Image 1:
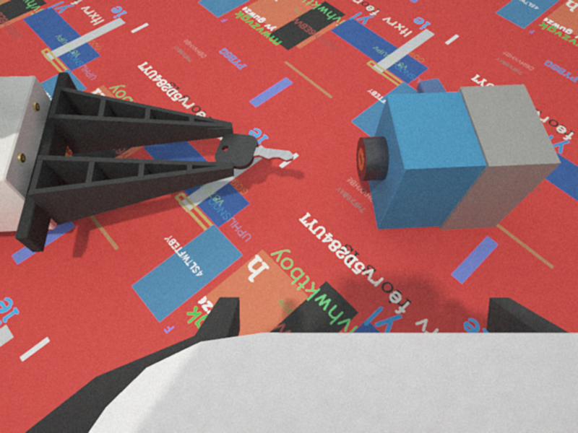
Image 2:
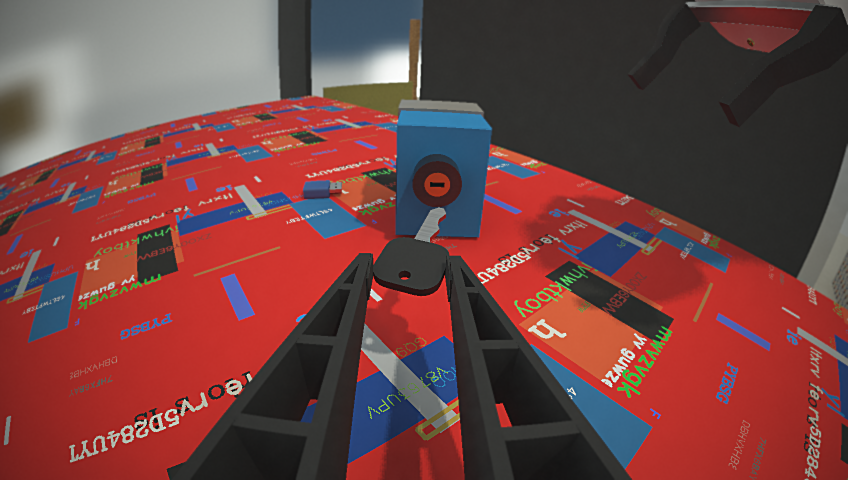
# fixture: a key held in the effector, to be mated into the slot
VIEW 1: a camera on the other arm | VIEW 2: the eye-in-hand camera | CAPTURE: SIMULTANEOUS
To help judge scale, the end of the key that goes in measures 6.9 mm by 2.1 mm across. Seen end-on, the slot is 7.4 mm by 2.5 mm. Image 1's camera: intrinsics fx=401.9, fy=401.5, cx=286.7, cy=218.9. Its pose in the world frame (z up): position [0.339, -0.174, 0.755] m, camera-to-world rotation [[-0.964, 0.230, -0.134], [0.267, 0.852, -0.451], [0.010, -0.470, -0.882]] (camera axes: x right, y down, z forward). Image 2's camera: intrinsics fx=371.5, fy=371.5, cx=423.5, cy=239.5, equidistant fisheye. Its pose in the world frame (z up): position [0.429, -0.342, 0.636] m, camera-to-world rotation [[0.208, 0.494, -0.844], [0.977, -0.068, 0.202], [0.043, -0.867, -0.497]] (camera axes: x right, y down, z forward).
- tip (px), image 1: (293, 157)
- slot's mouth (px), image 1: (361, 159)
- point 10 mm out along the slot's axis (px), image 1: (343, 160)
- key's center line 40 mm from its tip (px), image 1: (227, 149)
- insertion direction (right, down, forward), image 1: [1.00, -0.05, 0.04]
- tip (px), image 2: (441, 210)
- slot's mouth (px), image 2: (437, 184)
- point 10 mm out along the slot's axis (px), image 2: (438, 192)
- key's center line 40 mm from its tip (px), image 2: (405, 275)
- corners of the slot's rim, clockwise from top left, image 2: (430, 182), (444, 182), (444, 187), (429, 186)
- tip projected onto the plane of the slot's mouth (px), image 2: (437, 176)
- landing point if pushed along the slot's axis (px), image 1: (362, 154)

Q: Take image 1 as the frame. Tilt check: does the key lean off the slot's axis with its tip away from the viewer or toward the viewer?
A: toward

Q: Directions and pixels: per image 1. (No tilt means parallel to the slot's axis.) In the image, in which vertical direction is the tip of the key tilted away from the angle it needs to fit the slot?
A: Down

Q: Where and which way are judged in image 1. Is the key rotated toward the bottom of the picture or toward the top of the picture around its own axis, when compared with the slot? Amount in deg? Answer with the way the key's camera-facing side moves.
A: 0°

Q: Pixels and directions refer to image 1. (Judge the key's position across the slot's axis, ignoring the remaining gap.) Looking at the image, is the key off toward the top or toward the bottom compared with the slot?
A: It's off toward the top of the image.

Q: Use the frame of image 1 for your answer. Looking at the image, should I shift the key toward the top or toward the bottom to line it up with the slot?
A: Shift it toward the bottom of the image.

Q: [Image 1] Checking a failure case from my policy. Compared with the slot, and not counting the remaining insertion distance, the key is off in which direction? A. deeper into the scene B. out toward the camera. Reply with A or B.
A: B

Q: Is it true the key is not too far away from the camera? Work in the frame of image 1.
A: Yes
